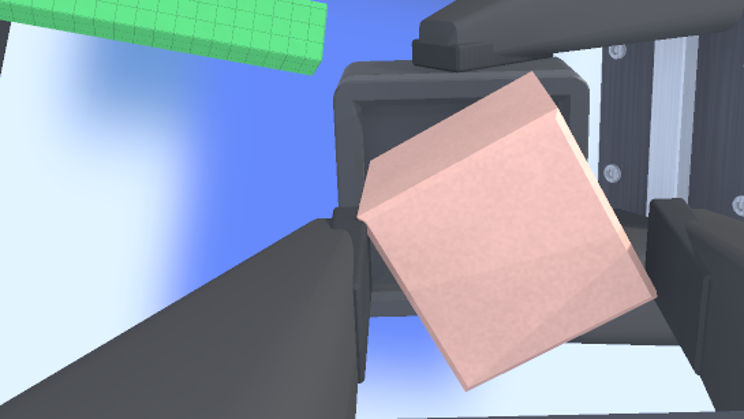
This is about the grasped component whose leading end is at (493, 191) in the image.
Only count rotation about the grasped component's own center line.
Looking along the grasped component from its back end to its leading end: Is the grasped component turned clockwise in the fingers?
No
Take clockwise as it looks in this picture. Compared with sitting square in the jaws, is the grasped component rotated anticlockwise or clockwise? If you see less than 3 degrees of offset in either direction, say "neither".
Anticlockwise
